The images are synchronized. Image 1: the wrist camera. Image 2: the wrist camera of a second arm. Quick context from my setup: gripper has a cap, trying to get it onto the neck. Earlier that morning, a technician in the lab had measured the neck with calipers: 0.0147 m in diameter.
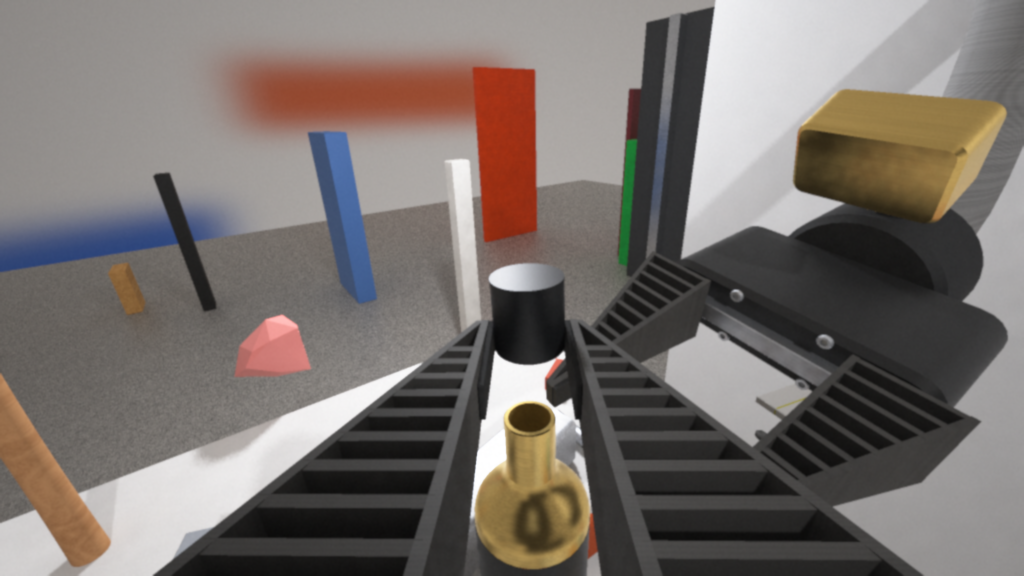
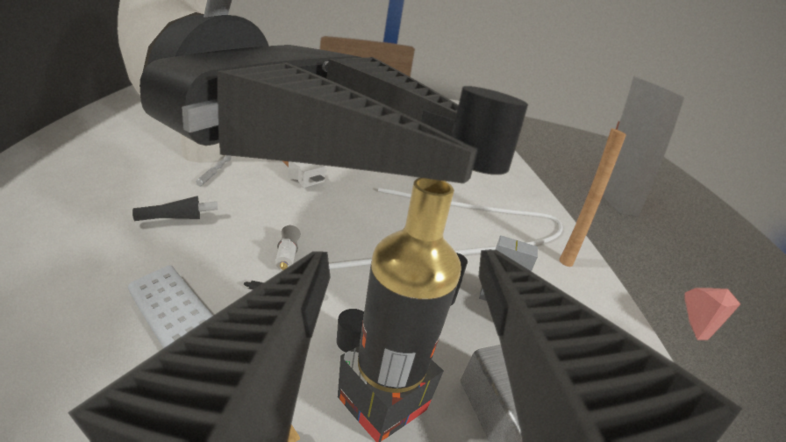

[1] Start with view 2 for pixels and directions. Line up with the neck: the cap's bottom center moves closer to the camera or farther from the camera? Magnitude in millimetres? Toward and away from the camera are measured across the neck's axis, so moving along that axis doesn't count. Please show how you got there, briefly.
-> View 2: bottom at (478, 161), neck at (434, 185)
View 1: bottom at (529, 346), neck at (529, 416)
Let g be the gap along the axis, d the offset away from view 2's camera, and s the offset to the right in view 2
s ≈ 12.6 mm
In view 2 it looks 10.7 mm out along the axis: 0.91 g + 0.41 d - 0.02 s = 10.7
In view 1 it looks 0.6 mm across the axis (right is positive): -0.94 d - 0.35 s = 0.6
Solving: g = 14.4 mm, d = -5.3 mm
Final answer: farther, 5.3 mm

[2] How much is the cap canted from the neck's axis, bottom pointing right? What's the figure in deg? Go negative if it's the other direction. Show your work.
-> Bottom at (478, 161)
20 mm back along its center line: (493, 102)
If it were straight, that would be at (493, 102)
The difference has a component of 0.8 px right
At about 3.27 px/mm, that's 0.8 / 3.27 = 0.2 mm
Its tail end leans asin(0.2 / 20) = 1° that way, so its bottom points left
Final answer: -1

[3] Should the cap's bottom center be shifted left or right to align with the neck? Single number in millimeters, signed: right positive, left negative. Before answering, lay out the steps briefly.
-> Bottom at (478, 161), neck at (434, 185)
Gap along the axis ≈ 14.5 mm
Pushed straight on, it lands at (467, 200)
Its miss has a component of 36.6 px right
Scale that way ≈ 2.89 px/mm
Offset = 36.6 / 2.89 = 12.7 mm
Final answer: -12.7

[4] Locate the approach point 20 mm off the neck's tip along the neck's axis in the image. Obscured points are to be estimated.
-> (445, 132)

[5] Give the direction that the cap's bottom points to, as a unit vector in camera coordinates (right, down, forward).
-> [-0.16, 0.85, 0.50]

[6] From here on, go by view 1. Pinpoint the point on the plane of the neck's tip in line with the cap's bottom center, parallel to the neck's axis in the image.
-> (530, 386)
